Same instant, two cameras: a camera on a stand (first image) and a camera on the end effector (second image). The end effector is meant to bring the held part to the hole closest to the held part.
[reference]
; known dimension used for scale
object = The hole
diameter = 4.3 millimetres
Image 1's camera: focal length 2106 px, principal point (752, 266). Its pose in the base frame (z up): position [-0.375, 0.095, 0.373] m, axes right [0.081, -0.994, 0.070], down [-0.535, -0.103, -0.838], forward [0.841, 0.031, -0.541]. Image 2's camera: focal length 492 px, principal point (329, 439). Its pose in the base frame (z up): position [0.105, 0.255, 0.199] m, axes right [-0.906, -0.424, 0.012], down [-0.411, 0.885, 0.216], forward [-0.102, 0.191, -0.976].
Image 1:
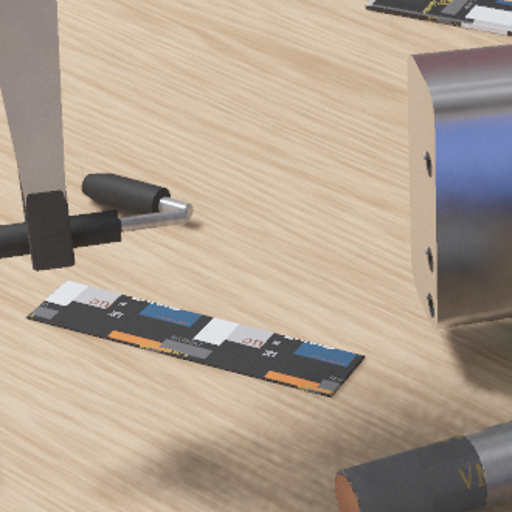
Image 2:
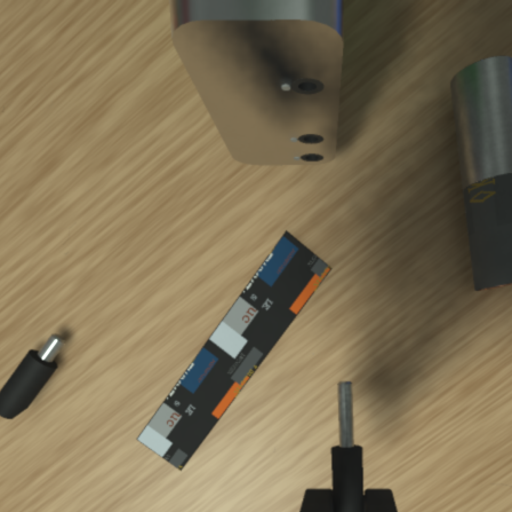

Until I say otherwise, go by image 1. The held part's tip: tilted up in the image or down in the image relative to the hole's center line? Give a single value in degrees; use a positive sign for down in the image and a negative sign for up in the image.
-1

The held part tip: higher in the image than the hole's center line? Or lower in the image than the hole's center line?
lower

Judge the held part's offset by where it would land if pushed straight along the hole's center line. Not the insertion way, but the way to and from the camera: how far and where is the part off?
6.6 mm too close to the camera

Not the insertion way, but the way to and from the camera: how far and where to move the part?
6.6 mm farther from the camera

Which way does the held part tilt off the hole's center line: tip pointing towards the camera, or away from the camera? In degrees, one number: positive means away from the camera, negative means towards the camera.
+1
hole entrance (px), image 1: (429, 164)
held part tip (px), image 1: (187, 215)
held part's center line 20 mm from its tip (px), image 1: (110, 226)
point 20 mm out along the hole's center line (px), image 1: (358, 173)
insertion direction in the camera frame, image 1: [0.93, -0.14, 0.33]
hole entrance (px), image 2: (307, 86)
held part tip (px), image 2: (344, 381)
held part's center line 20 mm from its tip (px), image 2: (347, 455)
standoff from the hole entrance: 67.7 mm
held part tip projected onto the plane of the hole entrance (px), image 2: (344, 89)
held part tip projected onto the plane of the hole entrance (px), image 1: (436, 184)
